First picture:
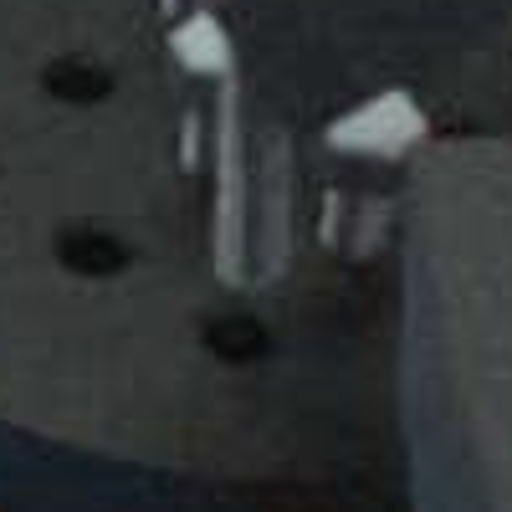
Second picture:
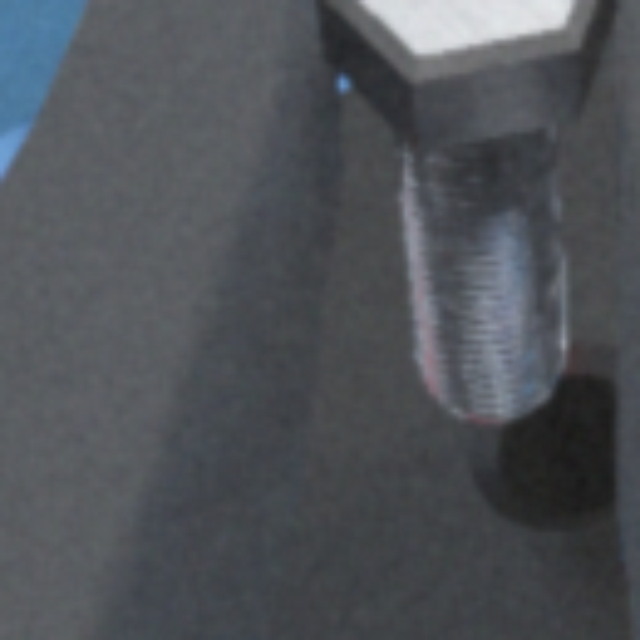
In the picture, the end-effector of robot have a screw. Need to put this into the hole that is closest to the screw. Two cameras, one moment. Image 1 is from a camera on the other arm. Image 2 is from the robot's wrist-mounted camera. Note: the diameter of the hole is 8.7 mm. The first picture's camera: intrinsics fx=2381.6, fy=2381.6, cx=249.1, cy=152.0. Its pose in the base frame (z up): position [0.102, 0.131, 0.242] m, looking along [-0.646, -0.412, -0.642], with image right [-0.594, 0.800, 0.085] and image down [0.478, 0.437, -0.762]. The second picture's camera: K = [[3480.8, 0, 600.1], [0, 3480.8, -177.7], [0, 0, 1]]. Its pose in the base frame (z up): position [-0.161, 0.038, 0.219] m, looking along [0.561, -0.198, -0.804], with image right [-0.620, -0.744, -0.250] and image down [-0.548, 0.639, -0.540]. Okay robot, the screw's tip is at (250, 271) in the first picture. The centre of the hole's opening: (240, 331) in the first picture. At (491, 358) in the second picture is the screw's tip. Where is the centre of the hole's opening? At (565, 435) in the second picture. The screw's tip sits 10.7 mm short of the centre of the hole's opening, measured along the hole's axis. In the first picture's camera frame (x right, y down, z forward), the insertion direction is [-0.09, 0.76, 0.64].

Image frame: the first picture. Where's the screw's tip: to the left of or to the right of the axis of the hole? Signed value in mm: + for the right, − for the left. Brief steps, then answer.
Lower end at (250, 271), hole at (240, 331)
Gap along the axis ≈ 10.7 mm
Pushed straight in, it lands at (242, 338)
Its miss has a component of 3.3 px to the right
Scale that way ≈ 8.46 px/mm
Offset = 3.3 / 8.46 = 0.4 mm
=> 0.4
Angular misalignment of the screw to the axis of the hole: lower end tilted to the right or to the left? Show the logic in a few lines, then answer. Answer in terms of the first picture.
Lower end at (250, 271)
20 mm back along its center line: (256, 114)
If it were straight, that would be at (266, 138)
The difference has a component of 12.5 px to the left
At about 9.04 px/mm, that's 12.5 / 9.04 = 1.4 mm
Its upper end leans asin(1.4 / 20) = 4° that way, so its lower end points to the right
=> Right
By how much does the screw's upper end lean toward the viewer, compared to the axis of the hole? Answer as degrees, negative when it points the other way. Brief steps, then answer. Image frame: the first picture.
Lower end at (250, 271)
20 mm back along its center line: (256, 114)
If it were straight, that would be at (266, 138)
The difference has a component of 27.6 px away from the viewer
At about 5.73 px/mm, that's 27.6 / 5.73 = 4.8 mm
Its upper end leans asin(4.8 / 20) = 14° that way, so its lower end points toward the viewer
=> -14
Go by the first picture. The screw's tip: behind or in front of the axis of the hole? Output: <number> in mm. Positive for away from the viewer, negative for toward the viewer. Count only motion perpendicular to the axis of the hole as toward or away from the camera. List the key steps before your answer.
The first picture: lower end at (250, 271), hole at (240, 331)
The second picture: lower end at (491, 358), hole at (565, 435)
Let g be the gap along the axis, d the offset away from the first picture's camera, and s the offset to the right in the first picture
s ≈ 0.4 mm
In the first picture it looks 6.9 mm out along the axis: 0.72 g + 0.7 d = 6.9
In the second picture it looks 5.6 mm out along the axis: 0.47 g - 0.66 d - 0.58 s = 5.6
Solving: g = 10.7 mm, d = -1.2 mm
=> -1.2
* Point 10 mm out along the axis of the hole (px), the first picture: (247, 269)
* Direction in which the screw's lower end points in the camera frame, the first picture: [-0.03, 0.90, 0.44]
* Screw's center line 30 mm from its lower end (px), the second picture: (474, 85)
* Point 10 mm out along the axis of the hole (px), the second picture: (517, 361)
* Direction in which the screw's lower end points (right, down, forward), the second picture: [0.00, 0.55, 0.83]
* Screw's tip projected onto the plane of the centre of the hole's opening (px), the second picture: (544, 437)
